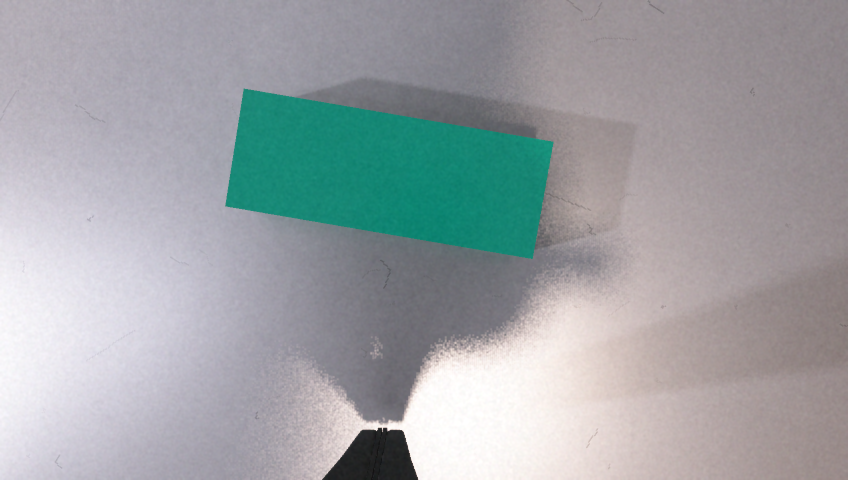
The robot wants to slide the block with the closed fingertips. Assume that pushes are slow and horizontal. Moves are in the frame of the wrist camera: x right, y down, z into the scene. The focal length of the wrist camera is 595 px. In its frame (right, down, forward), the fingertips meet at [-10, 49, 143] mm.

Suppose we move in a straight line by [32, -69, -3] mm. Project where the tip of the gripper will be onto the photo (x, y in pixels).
[515, 153]

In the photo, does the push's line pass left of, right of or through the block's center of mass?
Right of it

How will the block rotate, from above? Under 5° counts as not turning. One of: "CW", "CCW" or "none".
CCW
